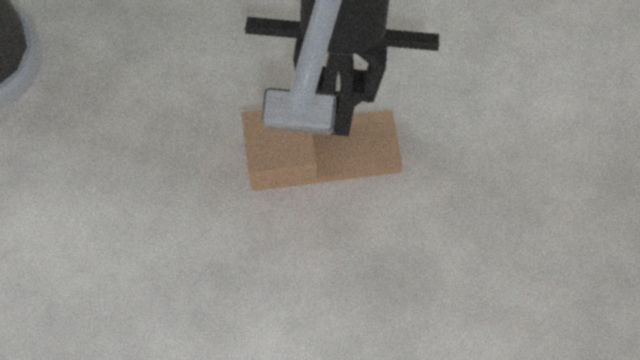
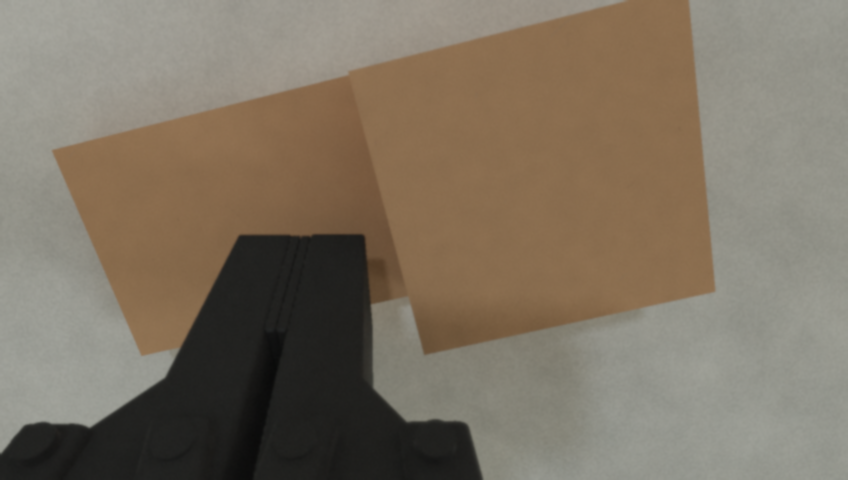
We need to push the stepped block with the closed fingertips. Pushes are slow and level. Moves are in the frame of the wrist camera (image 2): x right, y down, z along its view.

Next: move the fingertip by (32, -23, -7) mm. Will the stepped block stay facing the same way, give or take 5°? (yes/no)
yes

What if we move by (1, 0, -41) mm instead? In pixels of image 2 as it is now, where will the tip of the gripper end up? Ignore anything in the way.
(240, 316)

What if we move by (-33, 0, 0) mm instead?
(125, 285)
